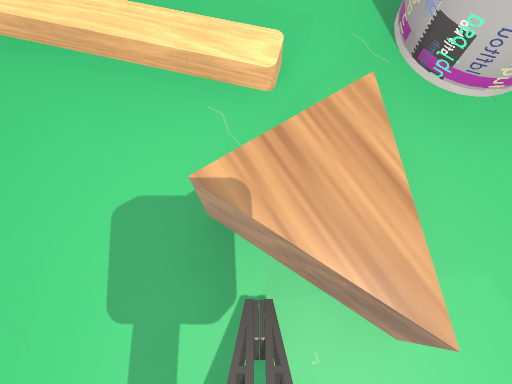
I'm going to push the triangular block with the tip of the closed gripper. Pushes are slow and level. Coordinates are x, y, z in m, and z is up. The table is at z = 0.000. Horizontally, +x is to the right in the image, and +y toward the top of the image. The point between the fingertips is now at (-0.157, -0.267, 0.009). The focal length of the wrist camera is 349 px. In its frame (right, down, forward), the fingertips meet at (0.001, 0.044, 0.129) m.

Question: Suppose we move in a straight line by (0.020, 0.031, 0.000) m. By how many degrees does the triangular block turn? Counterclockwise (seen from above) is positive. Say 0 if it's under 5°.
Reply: 0
